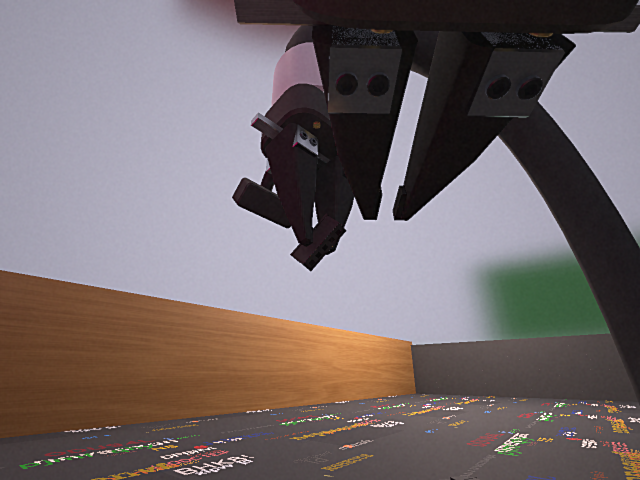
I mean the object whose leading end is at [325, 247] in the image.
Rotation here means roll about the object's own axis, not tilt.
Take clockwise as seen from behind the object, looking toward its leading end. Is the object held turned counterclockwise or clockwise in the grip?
Counterclockwise
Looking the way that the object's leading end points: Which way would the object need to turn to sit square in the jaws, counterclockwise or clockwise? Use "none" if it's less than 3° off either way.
Clockwise
